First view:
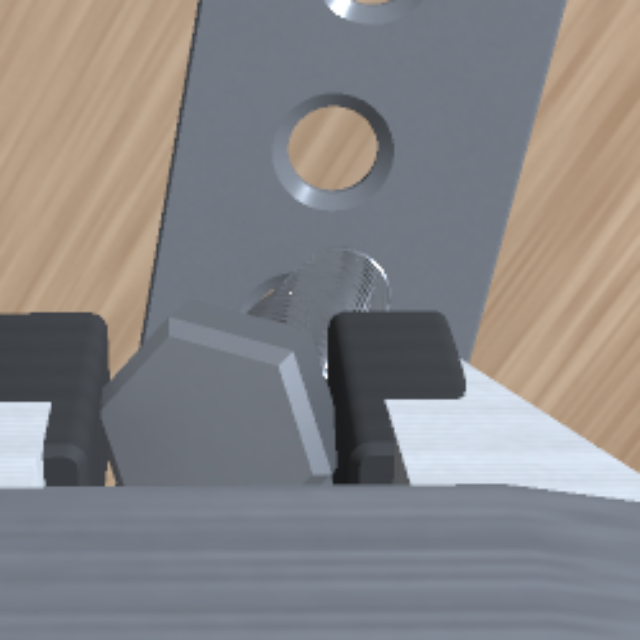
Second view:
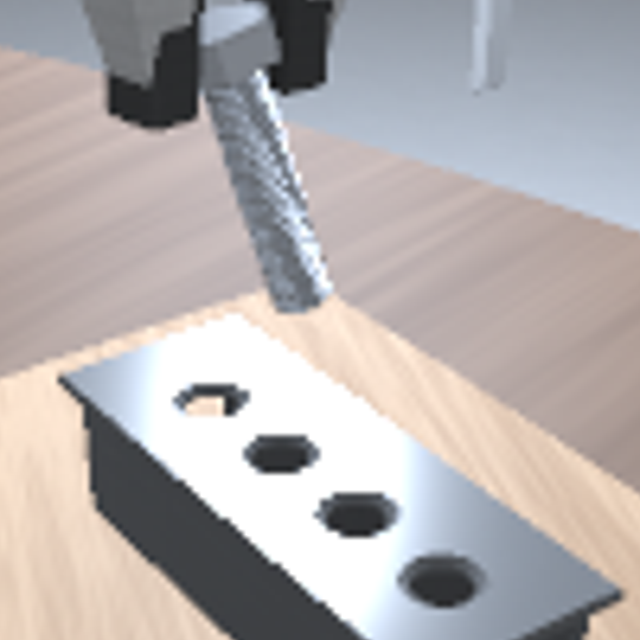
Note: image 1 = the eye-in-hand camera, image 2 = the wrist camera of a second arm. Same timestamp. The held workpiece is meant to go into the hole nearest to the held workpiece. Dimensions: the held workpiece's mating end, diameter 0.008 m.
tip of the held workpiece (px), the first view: [343, 294]
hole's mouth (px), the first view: [333, 153]
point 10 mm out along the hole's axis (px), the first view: [335, 185]
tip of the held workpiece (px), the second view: [302, 298]
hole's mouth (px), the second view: [280, 453]
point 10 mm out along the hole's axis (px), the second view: [279, 390]
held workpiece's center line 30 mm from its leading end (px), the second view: [235, 90]
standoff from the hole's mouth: 25.2 mm
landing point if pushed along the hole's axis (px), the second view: [303, 463]
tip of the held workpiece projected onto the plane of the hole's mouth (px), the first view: [335, 195]
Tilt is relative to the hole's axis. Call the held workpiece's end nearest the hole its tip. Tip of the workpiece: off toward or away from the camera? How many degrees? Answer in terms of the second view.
Away, 3°
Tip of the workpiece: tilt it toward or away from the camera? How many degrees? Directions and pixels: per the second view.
Toward, 3°
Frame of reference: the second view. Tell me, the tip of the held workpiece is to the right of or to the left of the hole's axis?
right
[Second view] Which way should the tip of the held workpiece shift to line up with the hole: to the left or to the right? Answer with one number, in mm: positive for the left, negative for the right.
3.1
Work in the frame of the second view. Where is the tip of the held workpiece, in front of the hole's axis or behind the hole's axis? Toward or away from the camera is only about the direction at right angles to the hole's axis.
in front
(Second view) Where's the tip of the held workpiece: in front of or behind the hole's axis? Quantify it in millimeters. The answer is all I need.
in front, 2.7 mm
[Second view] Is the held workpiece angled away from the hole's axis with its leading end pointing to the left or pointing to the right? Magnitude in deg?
right, 16°
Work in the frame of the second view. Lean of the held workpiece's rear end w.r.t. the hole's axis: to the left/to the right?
left
